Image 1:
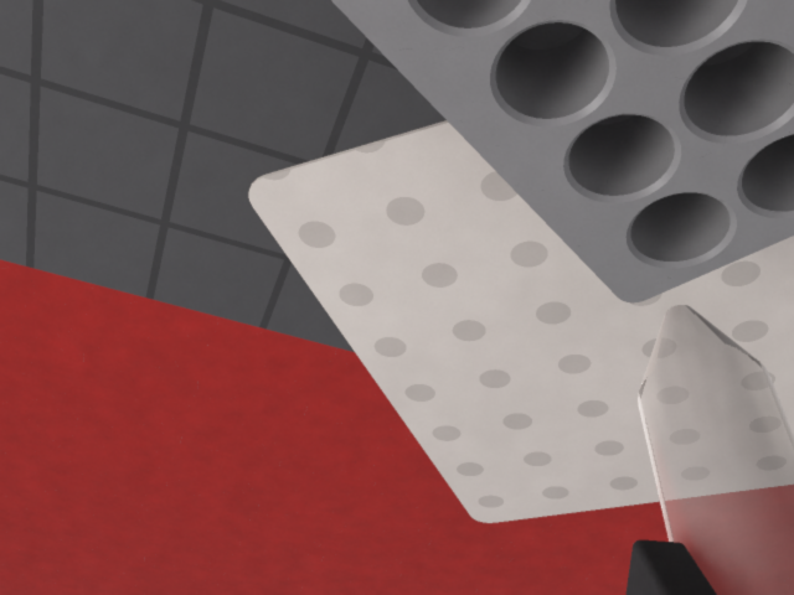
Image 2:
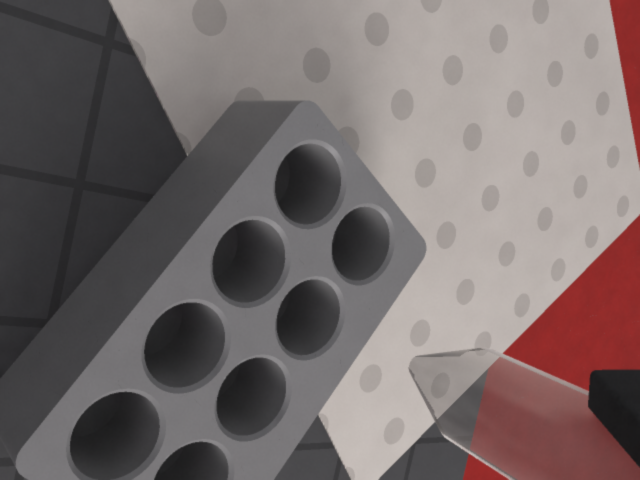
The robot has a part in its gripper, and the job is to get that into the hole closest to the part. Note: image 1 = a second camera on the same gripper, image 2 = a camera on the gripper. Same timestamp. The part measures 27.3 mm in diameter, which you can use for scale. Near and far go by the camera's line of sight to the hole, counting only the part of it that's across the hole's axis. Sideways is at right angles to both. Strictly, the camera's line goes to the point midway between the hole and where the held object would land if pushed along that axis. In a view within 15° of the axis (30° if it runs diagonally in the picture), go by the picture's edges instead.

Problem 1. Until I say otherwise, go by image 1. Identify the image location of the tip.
(679, 315)
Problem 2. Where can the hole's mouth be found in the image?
(621, 160)
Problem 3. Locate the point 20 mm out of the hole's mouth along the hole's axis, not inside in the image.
(630, 206)
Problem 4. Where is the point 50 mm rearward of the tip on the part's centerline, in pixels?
(734, 494)
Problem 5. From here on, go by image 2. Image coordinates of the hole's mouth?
(311, 318)
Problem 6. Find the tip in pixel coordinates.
(417, 366)
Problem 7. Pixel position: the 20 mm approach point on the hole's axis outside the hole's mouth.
(343, 332)
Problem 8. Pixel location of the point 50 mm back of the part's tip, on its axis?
(546, 435)
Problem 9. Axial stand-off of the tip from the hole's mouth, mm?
65 mm
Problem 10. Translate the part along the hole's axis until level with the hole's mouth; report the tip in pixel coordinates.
(296, 312)
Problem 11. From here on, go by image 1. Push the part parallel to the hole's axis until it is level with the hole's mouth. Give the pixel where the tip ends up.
(641, 143)
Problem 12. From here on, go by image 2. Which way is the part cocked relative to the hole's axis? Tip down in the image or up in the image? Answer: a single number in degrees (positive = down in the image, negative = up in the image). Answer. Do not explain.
-3
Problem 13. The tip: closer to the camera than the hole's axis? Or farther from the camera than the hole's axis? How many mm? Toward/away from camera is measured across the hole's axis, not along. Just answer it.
Closer, 8 mm
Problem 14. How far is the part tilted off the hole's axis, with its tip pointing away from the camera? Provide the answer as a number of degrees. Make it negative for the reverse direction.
6
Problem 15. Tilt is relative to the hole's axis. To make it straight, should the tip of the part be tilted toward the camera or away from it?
The tip should be tilted 6° toward the camera.
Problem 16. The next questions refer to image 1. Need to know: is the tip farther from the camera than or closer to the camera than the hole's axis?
Closer
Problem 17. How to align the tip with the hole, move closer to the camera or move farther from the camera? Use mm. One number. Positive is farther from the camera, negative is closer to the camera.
5
